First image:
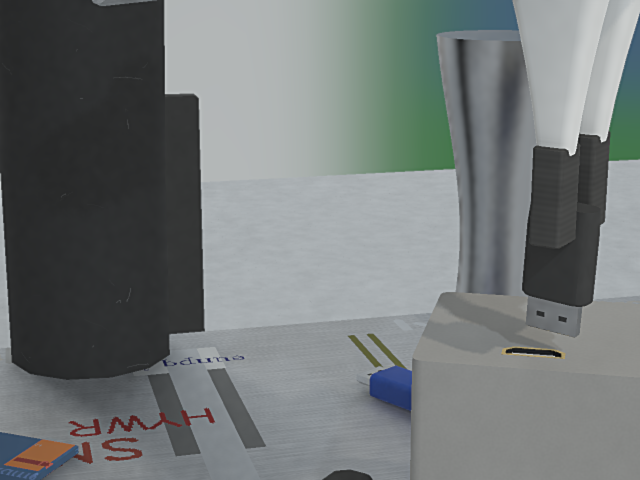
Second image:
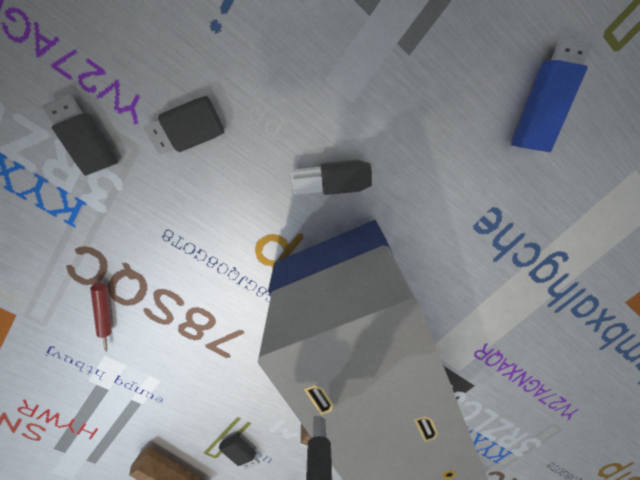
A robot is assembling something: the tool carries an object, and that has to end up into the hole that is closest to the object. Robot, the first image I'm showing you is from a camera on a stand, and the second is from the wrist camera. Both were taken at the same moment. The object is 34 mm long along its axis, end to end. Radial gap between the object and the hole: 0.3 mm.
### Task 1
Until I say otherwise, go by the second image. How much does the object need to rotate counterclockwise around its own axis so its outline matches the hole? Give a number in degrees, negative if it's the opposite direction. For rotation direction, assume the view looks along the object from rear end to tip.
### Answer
22
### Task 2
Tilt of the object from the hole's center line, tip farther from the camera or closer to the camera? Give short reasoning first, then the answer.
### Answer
If it were straight, the object would be seen about 54° from end-on
It's seen about 58° from end-on
Its rear end leans 58 - 54 = 4° farther from the camera, so its tip points closer to the camera
=> Closer
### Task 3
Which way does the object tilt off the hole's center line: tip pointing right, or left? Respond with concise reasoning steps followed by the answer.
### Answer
Tip at [320, 426]
10 mm back along its center line: [319, 453]
If it were straight, that would be at [320, 452]
The difference has a component of 1.1 px left
At about 2.73 px/mm, that's 1.1 / 2.73 = 0.4 mm
Its rear end leans asin(0.4 / 10) = 2° that way, so its tip points right
=> Right
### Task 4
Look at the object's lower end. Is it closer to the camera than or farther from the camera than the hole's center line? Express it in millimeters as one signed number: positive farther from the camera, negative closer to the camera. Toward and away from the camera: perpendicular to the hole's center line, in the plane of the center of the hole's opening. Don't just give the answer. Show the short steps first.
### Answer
The second image: tip at [320, 426], hole at [320, 399]
The first image: tip at [553, 329], hole at [533, 352]
Let g be the gap along the axis, d the offset away from the second image's camera, and s the offset to the right in the second image
s ≈ -0.5 mm
In the second image it looks 9.5 mm out along the axis: 0.77 g + 0.63 d = 9.5
In the first image it looks 6.3 mm out along the axis: 0.94 g - 0.14 d + 0.3 s = 6.3
Solving: g = 7.7 mm, d = 5.7 mm
=> 5.7
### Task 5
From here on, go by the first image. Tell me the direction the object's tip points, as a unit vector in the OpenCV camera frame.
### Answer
[-0.03, 0.95, 0.31]
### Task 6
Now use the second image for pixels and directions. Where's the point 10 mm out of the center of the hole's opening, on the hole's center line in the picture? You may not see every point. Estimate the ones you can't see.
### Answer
[321, 422]
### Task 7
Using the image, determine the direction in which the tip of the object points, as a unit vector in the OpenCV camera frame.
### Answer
[0.00, -0.47, 0.88]
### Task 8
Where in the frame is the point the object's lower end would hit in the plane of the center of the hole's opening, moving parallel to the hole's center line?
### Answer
[319, 409]
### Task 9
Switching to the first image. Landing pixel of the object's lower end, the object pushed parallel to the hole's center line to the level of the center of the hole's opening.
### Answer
[552, 357]
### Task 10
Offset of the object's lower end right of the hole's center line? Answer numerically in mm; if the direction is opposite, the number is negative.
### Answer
4.9
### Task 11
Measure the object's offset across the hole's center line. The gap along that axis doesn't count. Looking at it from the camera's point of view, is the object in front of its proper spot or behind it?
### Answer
front
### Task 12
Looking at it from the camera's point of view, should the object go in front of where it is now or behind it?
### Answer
behind
